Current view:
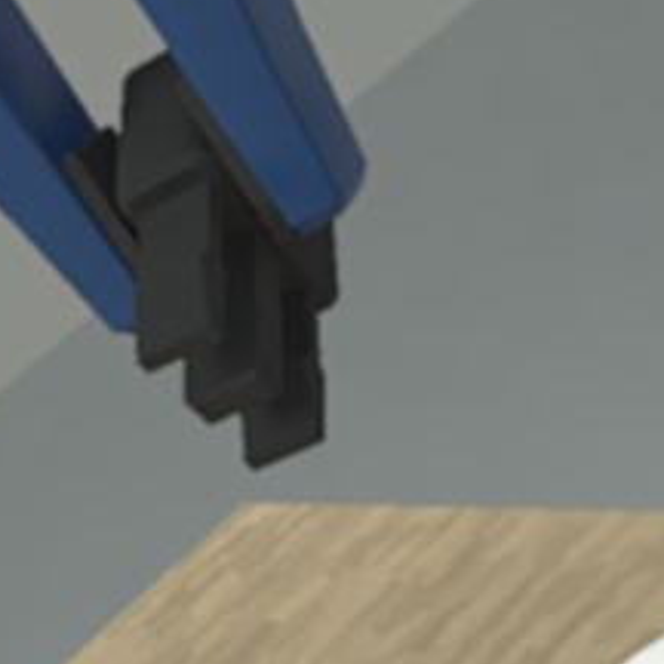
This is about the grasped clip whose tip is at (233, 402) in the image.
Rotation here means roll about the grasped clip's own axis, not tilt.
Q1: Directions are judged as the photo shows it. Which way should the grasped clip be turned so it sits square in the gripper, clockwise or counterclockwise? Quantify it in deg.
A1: counterclockwise, 4°
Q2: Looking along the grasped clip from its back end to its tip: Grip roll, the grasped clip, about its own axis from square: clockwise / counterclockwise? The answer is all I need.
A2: counterclockwise
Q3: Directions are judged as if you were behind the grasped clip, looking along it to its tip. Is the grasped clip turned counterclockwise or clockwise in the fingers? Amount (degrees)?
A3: counterclockwise, 4°
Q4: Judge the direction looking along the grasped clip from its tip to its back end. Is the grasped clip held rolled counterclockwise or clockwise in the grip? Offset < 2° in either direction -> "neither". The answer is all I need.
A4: clockwise
